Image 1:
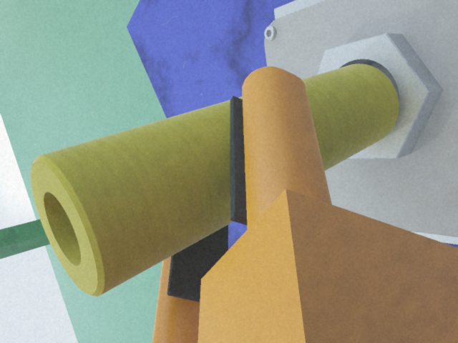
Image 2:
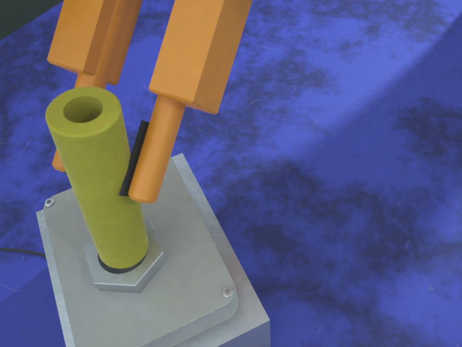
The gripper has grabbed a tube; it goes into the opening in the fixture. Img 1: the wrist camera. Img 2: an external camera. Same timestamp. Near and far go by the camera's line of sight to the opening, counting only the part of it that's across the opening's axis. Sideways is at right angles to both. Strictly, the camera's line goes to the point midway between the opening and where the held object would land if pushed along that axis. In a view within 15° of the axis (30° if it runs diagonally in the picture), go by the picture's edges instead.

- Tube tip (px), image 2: [123, 246]
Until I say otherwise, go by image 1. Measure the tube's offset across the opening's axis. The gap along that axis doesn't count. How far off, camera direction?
1.0 mm too close to the camera.
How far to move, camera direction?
1.0 mm away from the camera.
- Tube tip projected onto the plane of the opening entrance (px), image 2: [124, 247]
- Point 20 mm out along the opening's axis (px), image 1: [325, 106]
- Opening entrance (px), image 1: [359, 101]
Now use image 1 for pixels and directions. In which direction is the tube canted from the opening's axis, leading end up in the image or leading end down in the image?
Up
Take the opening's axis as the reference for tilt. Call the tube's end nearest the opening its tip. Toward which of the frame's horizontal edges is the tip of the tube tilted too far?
Toward the top edge
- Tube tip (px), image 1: [358, 105]
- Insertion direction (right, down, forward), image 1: [0.74, -0.19, 0.64]
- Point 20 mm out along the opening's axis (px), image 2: [112, 233]
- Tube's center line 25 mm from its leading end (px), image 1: [316, 123]
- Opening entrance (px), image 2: [122, 250]
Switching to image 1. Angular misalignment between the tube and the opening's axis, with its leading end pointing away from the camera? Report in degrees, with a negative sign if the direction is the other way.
-1
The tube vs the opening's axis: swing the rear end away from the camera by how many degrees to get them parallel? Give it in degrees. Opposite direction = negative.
-1
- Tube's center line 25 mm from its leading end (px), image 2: [116, 222]
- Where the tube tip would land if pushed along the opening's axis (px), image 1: [362, 104]
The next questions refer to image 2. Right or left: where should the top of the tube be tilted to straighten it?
left
